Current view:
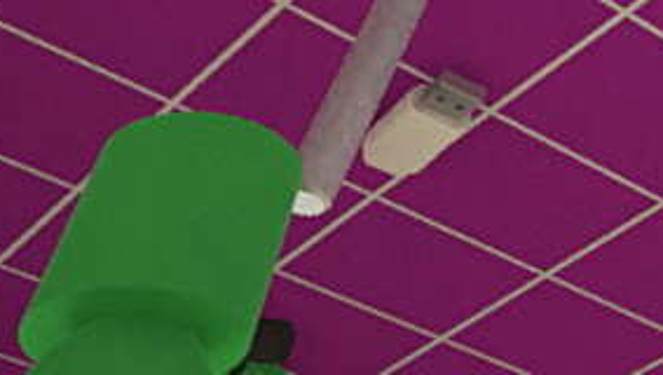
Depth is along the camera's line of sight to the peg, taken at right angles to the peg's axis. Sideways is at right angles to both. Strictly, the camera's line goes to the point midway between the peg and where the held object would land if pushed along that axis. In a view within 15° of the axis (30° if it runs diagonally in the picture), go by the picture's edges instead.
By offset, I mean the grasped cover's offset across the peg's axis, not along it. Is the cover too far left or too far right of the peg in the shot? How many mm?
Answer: Left, 10 mm

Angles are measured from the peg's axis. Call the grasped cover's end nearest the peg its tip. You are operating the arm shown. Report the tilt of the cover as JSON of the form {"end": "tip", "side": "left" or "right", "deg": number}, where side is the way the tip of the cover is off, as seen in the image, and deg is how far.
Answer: {"end": "tip", "side": "left", "deg": 8}

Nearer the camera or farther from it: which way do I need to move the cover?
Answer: Farther from it.

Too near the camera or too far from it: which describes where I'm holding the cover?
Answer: Too near the camera.
